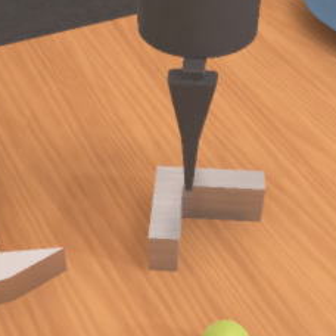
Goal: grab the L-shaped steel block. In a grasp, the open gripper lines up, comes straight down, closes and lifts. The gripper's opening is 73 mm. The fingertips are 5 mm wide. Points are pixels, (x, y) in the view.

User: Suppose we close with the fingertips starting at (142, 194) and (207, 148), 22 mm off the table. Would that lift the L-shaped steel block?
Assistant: No.
